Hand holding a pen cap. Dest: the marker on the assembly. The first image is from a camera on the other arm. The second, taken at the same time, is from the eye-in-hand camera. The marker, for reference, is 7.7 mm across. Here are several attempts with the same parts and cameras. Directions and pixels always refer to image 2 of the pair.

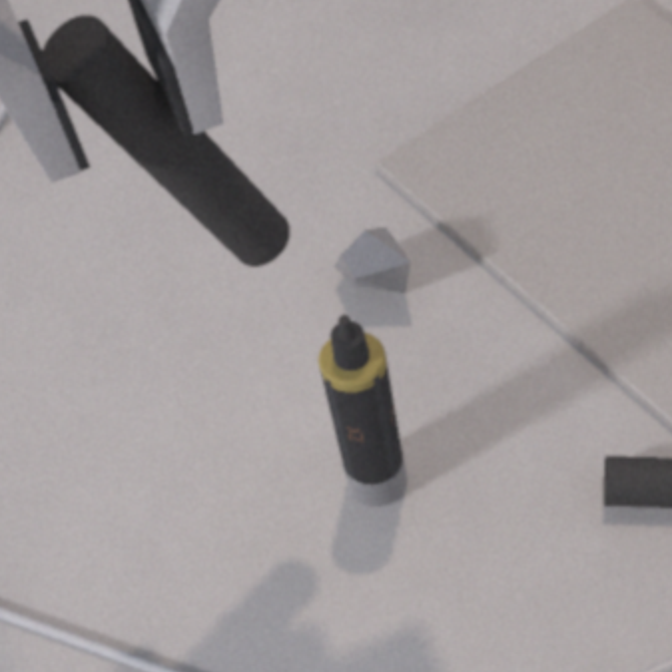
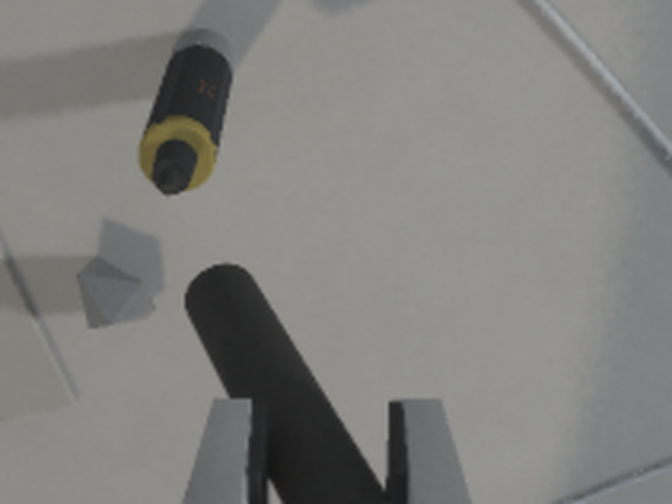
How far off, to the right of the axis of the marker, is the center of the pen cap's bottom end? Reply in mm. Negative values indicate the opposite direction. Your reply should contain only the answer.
11.9

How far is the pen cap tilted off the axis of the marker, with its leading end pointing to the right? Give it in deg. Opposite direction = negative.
-20

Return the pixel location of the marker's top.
x=167, y=189

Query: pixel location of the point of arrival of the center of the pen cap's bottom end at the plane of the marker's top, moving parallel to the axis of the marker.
x=229, y=233

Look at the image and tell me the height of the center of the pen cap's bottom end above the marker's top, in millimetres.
20.1

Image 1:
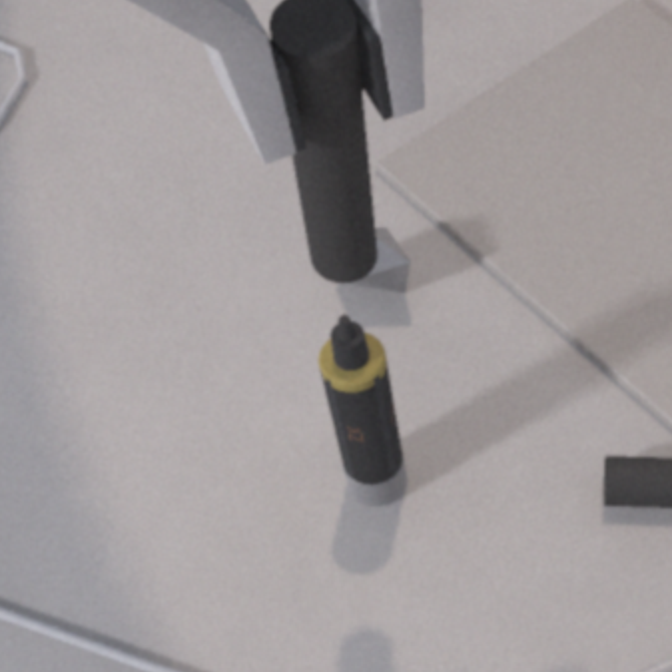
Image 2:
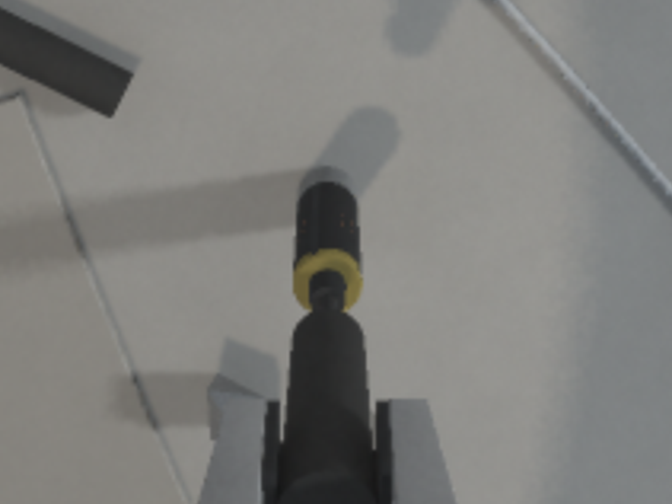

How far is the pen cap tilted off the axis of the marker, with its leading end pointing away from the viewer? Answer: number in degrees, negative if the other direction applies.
7

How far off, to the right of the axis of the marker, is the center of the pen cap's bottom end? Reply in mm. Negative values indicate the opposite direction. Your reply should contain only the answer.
0.1

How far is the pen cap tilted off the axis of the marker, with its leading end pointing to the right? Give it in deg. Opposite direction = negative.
0

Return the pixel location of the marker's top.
x=327, y=314

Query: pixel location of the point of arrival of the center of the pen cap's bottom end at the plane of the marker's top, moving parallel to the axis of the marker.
x=328, y=263

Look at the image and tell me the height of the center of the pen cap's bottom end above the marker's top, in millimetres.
30.7

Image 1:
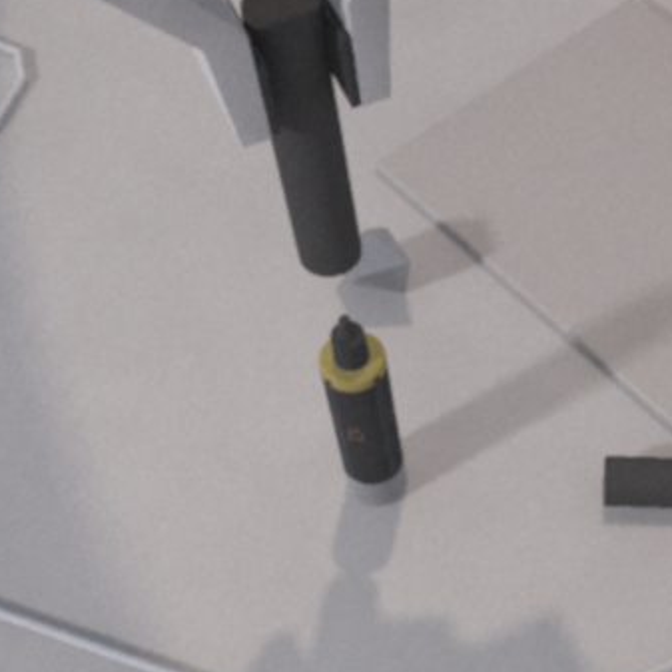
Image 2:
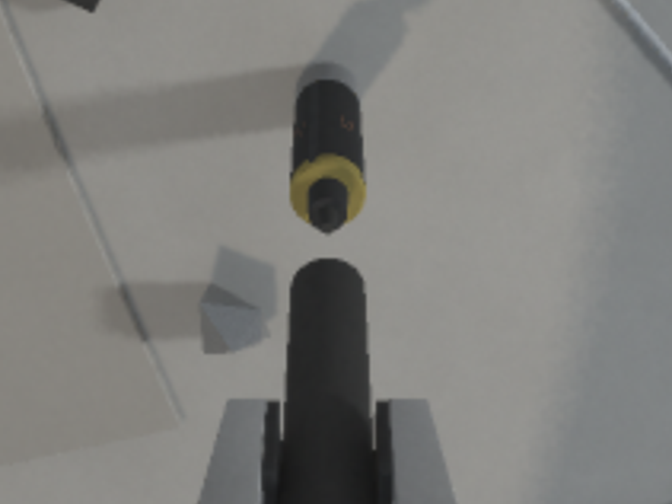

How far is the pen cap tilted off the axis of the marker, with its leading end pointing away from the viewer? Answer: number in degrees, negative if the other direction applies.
0

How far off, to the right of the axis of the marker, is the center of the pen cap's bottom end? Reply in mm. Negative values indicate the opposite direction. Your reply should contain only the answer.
0.0

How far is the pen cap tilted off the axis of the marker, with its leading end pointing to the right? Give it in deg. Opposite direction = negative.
0

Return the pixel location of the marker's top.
x=327, y=228

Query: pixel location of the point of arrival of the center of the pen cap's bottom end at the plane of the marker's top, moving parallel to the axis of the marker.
x=327, y=228

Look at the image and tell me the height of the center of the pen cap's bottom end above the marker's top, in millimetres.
19.9

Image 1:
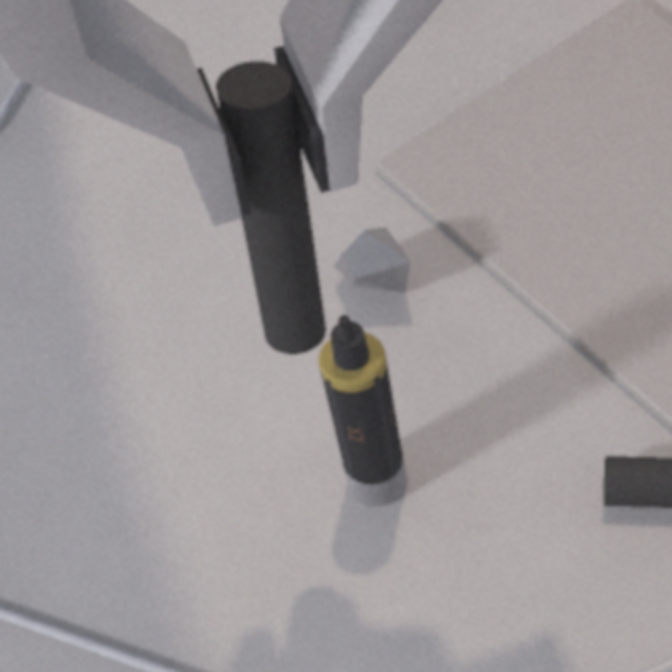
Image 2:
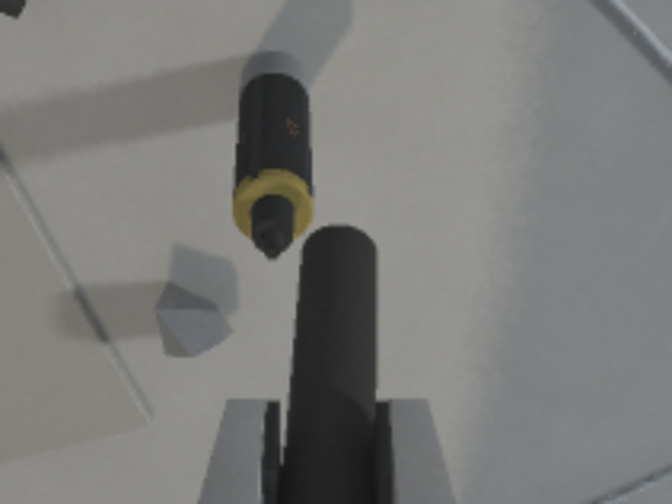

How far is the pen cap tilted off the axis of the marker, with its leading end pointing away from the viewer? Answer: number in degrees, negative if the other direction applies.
-5

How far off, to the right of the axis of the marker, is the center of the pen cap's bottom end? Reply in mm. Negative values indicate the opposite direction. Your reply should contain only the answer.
10.7

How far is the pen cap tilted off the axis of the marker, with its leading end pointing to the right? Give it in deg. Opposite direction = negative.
4

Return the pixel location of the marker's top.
x=272, y=254

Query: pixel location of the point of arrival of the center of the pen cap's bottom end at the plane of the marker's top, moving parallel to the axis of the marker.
x=337, y=228

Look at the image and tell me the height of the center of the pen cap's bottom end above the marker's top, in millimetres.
7.1

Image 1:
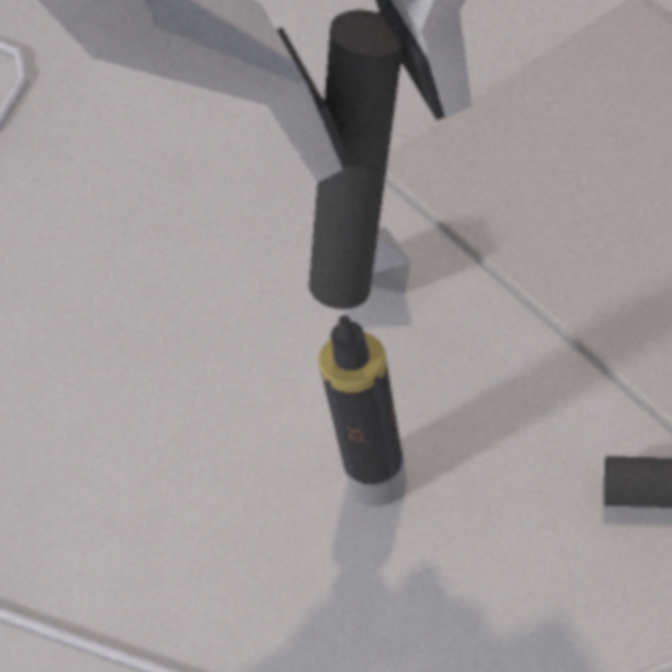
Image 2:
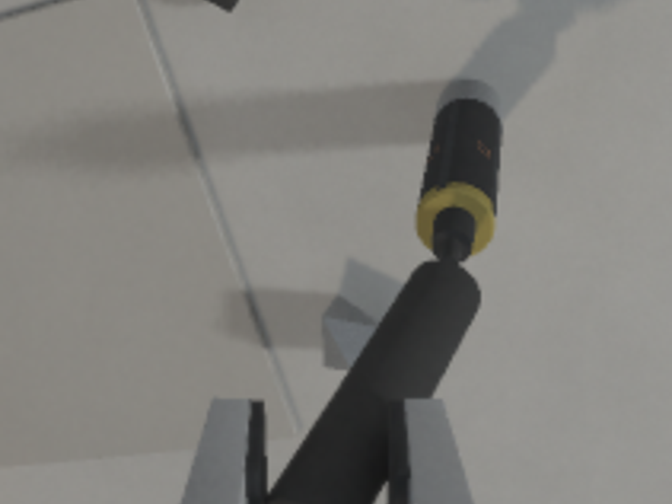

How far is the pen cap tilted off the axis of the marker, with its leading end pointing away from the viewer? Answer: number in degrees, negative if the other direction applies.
-2

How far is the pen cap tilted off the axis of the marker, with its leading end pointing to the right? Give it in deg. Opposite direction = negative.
13

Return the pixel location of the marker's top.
x=449, y=262

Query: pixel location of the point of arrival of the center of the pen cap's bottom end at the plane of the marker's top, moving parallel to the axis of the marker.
x=450, y=254

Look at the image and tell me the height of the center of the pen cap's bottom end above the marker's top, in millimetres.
11.4
